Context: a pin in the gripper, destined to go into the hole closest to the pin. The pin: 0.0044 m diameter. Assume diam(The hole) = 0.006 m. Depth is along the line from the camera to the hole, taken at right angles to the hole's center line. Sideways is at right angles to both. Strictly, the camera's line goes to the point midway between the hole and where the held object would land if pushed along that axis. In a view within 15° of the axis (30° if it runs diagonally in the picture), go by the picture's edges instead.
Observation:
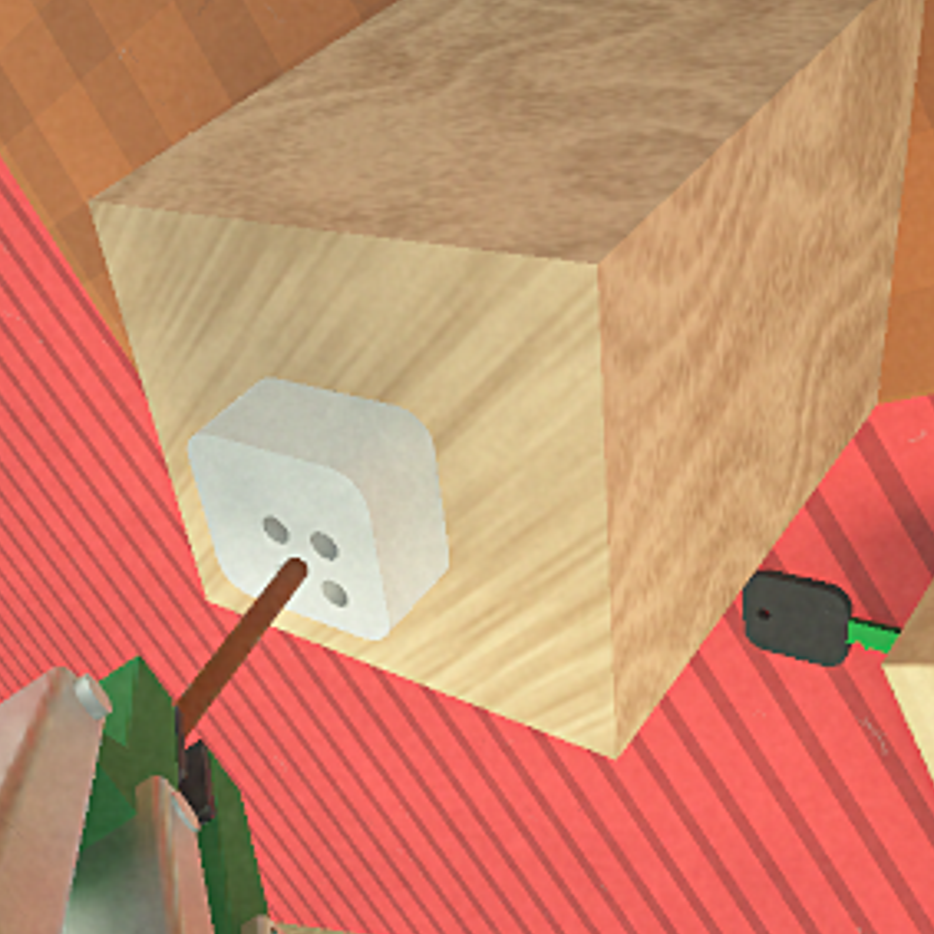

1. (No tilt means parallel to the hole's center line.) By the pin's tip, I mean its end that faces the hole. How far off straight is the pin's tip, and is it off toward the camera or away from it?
17°, away from the camera
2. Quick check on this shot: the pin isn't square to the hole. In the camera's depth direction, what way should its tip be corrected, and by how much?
Toward the camera, 17°
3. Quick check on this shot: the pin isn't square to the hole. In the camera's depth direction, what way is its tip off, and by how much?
Away from the camera, 17°
